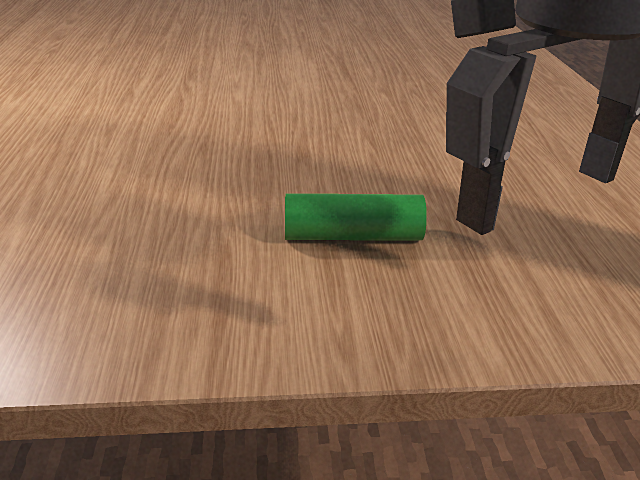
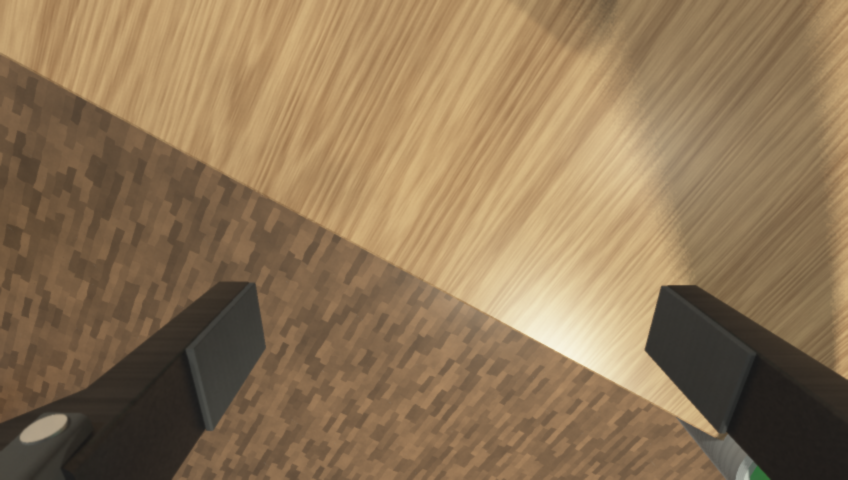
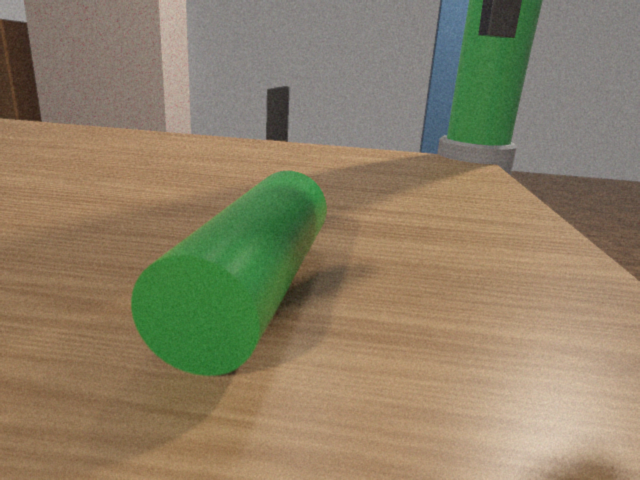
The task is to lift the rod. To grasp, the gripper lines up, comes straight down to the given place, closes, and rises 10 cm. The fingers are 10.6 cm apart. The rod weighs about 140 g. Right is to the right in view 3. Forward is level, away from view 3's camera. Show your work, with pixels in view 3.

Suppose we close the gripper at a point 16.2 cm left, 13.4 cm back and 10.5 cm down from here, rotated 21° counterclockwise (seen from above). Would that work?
Open fingertips: (125, 283) and (316, 450)
Their height above the table: 1.1 cm
Way in: clear.
The fingers overlap it by 2.9 cm from their tips.
They only catch its edge, so the first finger pushes it aside.
Answer: No
